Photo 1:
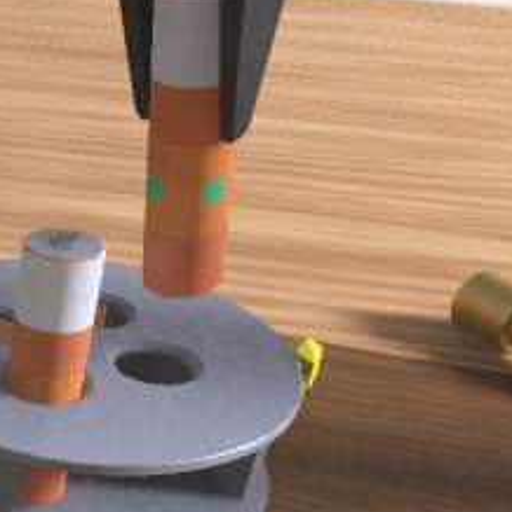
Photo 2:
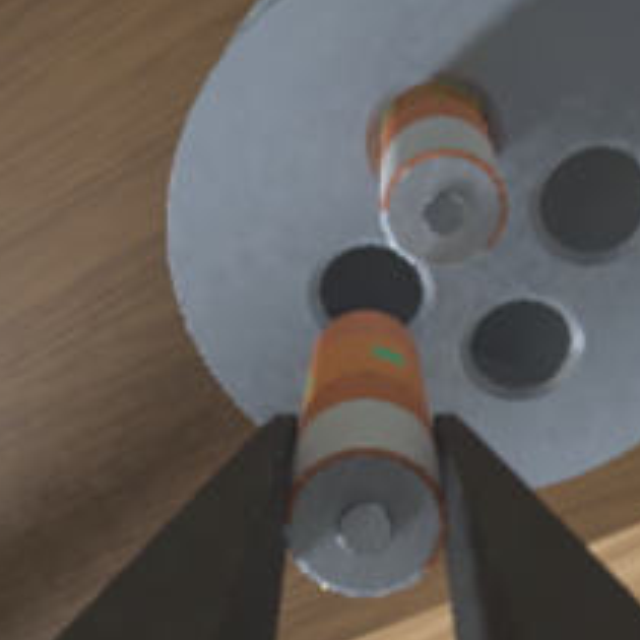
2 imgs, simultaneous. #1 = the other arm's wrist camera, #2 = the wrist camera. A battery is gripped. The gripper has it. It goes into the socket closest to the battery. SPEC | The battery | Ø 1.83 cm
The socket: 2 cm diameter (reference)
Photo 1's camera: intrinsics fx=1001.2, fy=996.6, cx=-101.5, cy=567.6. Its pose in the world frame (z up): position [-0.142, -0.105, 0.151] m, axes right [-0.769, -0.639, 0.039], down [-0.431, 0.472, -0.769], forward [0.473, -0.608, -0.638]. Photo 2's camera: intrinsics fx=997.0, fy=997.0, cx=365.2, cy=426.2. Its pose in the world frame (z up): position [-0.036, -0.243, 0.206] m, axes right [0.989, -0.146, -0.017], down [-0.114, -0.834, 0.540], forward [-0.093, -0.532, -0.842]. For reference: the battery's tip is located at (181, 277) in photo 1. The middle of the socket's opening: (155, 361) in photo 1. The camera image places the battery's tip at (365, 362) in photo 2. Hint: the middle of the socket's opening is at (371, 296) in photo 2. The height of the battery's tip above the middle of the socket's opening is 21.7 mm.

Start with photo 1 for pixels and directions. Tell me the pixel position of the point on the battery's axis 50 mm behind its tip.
(198, 59)
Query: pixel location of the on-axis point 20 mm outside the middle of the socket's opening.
(172, 285)
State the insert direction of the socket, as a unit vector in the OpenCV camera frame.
[-0.04, 0.77, 0.64]
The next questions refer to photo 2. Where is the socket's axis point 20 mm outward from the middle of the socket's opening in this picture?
(369, 346)
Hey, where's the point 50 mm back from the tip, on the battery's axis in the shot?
(365, 473)
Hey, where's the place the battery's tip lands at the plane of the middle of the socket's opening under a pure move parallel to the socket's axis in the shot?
(367, 307)
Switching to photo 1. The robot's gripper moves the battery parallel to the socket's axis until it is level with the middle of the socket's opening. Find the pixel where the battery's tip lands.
(162, 359)
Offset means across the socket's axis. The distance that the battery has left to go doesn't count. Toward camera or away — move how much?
1.5 mm toward the camera.
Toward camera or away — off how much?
1.5 mm away from the camera.
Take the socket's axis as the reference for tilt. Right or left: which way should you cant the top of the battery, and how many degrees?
Right, 7 degrees
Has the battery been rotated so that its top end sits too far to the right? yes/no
no
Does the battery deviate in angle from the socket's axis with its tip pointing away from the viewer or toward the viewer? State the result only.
away
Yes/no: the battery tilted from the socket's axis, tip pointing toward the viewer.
no
